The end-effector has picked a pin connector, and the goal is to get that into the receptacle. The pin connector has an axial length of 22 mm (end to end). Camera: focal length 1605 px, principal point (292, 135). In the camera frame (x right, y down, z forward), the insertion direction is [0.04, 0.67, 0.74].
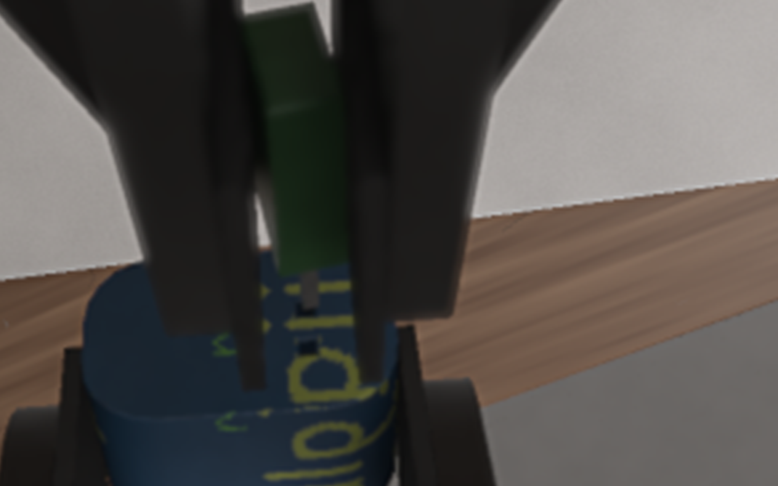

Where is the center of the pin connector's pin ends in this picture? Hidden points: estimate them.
(303, 280)
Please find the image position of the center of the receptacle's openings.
(306, 327)
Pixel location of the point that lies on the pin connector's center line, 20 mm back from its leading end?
(292, 79)
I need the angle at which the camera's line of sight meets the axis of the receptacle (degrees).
35.5°
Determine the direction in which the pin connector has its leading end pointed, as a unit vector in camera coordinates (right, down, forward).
[0.04, 0.65, 0.76]
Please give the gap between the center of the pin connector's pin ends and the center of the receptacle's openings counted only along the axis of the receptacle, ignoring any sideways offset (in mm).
11 mm
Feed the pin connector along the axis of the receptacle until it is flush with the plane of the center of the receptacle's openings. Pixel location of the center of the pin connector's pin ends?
(309, 370)
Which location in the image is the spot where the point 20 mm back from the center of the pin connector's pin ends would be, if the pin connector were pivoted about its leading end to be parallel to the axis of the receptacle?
(291, 70)
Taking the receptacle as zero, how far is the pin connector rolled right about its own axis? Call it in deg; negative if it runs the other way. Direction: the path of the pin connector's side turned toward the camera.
9.7
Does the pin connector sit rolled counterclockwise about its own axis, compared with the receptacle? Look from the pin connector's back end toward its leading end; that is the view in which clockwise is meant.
yes
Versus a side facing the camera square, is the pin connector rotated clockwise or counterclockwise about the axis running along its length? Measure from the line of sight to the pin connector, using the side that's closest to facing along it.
counterclockwise
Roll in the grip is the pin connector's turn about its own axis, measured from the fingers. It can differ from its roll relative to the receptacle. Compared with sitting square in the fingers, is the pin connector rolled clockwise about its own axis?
no
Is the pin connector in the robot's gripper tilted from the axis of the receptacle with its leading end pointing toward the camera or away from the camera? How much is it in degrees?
away, 1.9°
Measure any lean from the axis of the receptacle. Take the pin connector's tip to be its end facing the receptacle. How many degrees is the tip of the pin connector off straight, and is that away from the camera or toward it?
1.9°, away from the camera
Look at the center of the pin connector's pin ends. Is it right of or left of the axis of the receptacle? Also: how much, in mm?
0 mm
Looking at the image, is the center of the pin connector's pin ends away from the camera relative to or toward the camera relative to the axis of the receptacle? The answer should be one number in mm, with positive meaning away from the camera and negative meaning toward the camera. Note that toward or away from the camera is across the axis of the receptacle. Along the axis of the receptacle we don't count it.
-4
